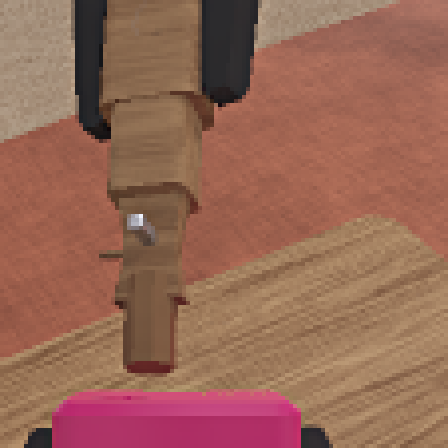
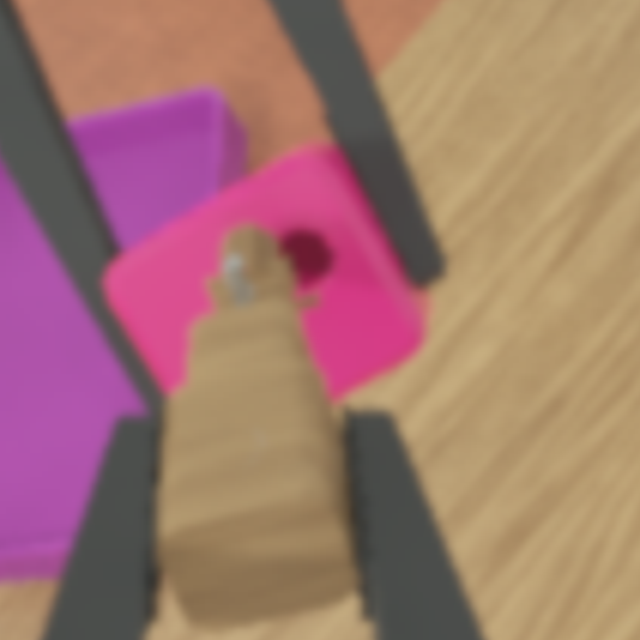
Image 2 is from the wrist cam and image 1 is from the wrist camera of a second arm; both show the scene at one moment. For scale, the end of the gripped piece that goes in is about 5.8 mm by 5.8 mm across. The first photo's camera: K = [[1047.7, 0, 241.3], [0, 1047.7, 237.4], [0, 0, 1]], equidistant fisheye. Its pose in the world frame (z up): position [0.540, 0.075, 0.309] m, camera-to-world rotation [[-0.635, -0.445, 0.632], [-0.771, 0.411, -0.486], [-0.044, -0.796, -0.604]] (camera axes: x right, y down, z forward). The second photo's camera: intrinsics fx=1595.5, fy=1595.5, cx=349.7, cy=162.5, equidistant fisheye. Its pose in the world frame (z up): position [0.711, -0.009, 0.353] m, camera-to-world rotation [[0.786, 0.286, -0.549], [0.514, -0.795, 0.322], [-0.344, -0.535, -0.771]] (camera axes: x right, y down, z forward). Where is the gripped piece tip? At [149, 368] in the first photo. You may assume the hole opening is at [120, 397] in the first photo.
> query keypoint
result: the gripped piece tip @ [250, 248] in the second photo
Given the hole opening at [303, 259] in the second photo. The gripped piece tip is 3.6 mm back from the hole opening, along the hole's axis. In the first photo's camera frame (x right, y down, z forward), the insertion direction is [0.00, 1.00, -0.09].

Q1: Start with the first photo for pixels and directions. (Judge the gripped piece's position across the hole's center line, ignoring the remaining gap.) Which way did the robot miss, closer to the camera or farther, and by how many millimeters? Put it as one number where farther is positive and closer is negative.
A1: -4.2 mm
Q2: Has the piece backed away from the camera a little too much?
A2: No
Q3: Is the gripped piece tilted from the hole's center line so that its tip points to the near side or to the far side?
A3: near side
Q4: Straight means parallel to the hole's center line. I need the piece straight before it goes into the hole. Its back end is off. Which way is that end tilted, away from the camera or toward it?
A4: Away from the camera.
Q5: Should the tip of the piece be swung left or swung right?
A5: It should be swung right.
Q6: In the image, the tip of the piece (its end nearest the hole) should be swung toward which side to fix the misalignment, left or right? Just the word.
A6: right
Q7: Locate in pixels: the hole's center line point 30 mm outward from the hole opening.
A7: [122, 147]
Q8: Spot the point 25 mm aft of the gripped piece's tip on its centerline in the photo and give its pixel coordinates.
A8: [155, 174]
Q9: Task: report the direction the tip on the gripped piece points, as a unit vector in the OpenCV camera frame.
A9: [0.01, 0.91, -0.41]
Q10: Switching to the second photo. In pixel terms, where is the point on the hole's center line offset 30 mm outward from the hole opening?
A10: [262, 317]
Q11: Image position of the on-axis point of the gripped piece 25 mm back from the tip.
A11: [252, 371]
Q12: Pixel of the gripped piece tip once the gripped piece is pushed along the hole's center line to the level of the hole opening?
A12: [255, 243]
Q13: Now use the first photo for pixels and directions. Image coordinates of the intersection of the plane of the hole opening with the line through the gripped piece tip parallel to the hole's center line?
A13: [149, 399]
